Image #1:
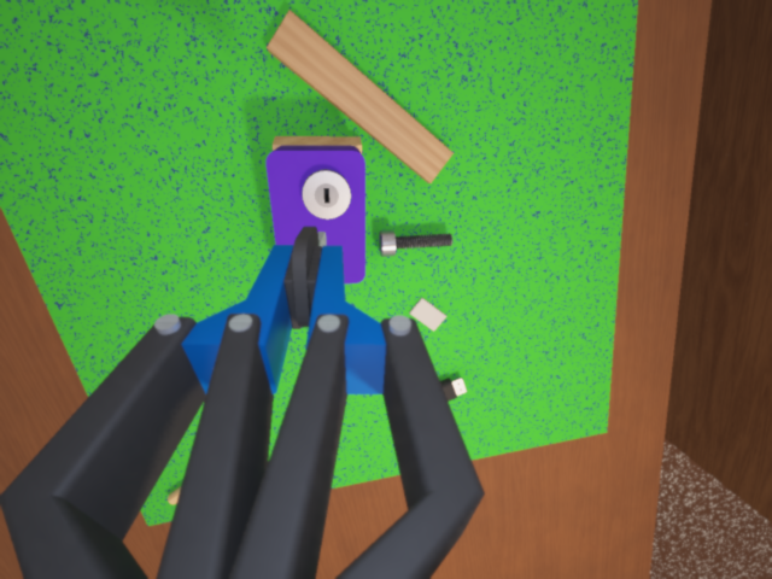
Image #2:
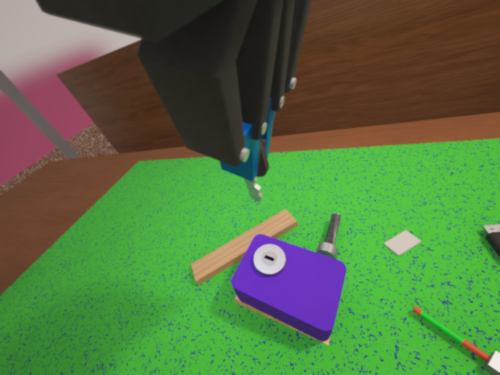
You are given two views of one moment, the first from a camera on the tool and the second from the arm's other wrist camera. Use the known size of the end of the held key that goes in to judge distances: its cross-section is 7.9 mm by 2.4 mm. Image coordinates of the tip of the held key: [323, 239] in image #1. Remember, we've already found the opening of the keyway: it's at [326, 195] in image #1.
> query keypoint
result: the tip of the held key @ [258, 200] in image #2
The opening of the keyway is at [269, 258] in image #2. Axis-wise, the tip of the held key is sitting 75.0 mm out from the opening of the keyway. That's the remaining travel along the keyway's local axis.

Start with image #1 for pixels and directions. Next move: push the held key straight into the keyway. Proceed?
No. Swing the held key's back end 5° right and 4° down in the image, pivoting on its tip. Then push it straight in.
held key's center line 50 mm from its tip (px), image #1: [301, 292]
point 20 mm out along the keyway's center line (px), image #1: [326, 204]
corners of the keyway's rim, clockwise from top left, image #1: [323, 188], [329, 188], [329, 203], [324, 203]
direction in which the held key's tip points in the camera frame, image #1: [-0.03, -0.40, 0.92]
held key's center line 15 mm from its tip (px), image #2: [253, 184]
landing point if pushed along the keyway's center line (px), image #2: [269, 258]
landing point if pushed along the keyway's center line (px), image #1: [326, 196]
